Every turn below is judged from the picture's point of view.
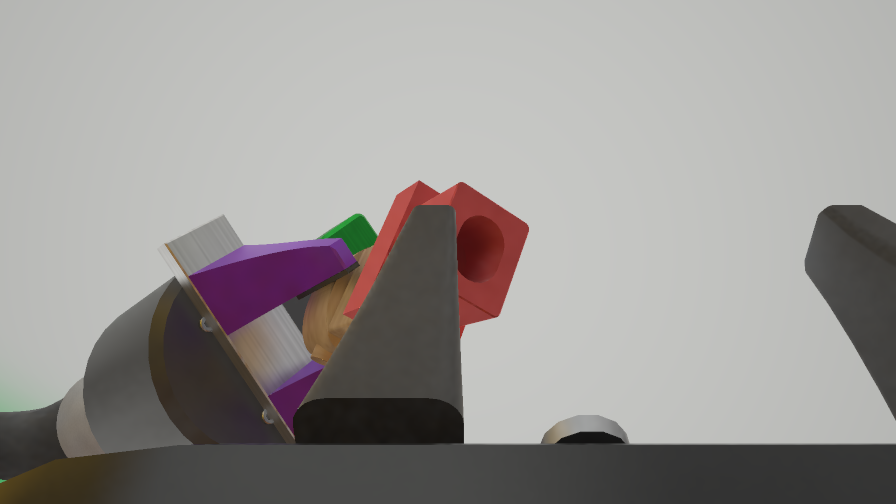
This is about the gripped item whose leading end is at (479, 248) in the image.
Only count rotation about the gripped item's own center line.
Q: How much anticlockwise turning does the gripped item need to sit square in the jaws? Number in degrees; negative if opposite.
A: -30
